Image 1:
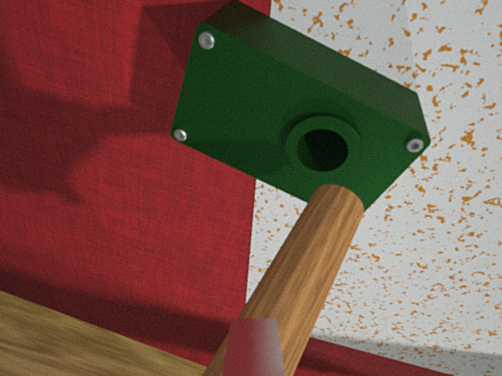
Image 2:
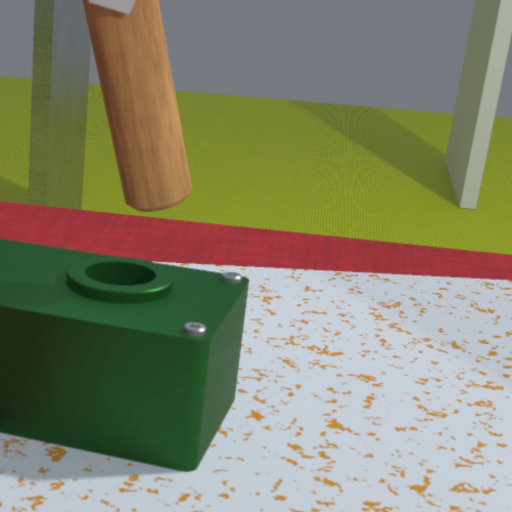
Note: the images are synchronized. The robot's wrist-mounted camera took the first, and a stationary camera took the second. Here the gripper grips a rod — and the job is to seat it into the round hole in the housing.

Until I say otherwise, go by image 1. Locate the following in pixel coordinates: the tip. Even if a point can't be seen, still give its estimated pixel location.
[339, 201]

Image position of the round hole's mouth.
[321, 151]

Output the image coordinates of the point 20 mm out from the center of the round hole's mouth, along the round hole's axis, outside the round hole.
[317, 179]

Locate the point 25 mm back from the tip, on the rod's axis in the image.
[314, 248]

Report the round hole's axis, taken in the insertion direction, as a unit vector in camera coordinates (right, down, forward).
[0.24, -0.64, 0.73]

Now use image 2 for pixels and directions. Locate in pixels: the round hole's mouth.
[120, 273]

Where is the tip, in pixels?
[159, 200]

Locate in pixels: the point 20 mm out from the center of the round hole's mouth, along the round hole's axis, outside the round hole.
[124, 211]

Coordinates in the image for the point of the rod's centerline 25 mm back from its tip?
[144, 120]

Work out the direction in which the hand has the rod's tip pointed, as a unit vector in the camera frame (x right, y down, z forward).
[0.23, 0.84, 0.49]

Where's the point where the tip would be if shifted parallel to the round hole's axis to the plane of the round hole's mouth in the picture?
[152, 279]

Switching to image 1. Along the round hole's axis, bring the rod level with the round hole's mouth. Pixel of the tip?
[342, 164]

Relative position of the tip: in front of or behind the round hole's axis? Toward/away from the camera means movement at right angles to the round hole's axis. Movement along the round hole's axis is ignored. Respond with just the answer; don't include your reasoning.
Behind

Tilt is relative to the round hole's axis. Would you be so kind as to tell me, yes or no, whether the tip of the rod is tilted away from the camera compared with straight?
No

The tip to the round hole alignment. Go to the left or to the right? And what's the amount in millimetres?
9.5 mm left

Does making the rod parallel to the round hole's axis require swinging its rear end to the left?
No
